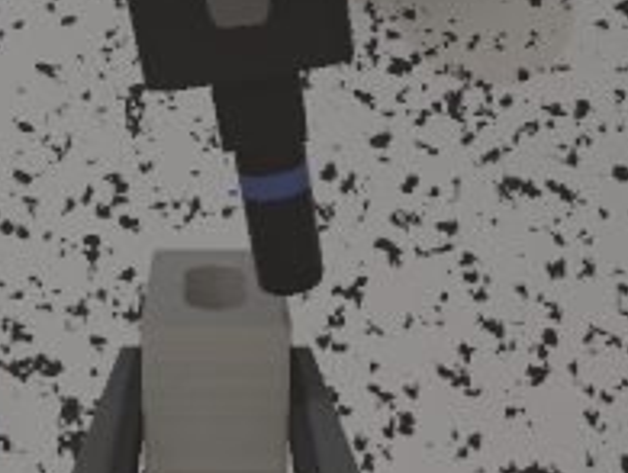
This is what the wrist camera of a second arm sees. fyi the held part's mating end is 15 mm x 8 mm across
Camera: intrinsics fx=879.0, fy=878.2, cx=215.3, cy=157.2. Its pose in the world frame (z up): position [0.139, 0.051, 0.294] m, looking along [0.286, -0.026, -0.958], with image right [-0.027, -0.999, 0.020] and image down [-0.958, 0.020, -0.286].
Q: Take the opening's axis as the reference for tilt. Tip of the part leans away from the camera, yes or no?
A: Yes

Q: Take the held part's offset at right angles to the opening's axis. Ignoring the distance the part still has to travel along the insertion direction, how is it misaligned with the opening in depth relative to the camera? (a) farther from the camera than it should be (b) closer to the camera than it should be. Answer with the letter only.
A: b
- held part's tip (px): (290, 267)
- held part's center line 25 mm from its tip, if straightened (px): (295, 68)

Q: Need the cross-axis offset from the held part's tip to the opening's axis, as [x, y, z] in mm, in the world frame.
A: [4.4, 9.0, -6.7]
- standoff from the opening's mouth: 5.7 mm

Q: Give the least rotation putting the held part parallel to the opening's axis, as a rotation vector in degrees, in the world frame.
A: [6, 3, -9]
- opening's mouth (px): (215, 284)
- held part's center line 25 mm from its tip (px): (258, 73)
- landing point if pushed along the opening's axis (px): (289, 309)
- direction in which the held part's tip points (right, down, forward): [0.18, 0.93, 0.32]

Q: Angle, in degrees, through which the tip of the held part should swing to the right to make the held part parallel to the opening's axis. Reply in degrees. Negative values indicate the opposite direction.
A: -10

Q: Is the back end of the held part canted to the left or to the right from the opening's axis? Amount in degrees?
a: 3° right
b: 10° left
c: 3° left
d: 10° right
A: b
